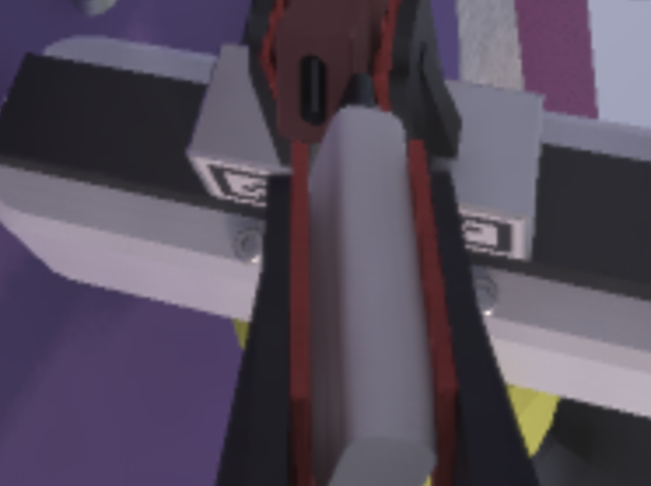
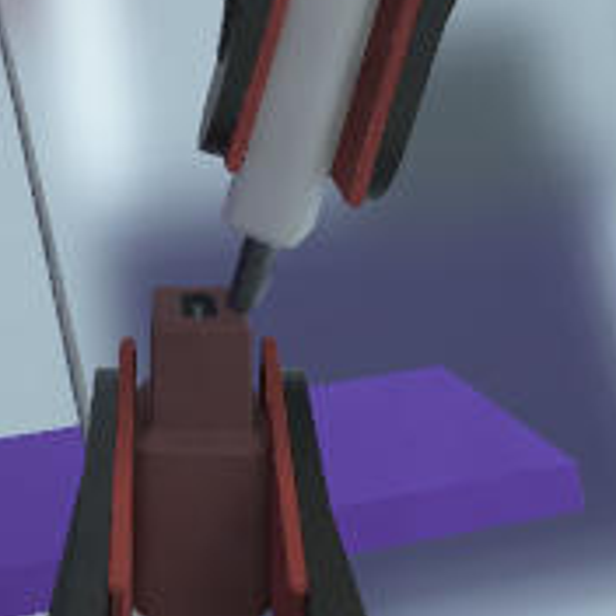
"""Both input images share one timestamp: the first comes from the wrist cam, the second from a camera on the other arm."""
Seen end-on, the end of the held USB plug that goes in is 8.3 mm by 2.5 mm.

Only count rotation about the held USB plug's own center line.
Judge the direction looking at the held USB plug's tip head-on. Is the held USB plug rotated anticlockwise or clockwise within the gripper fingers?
Anticlockwise
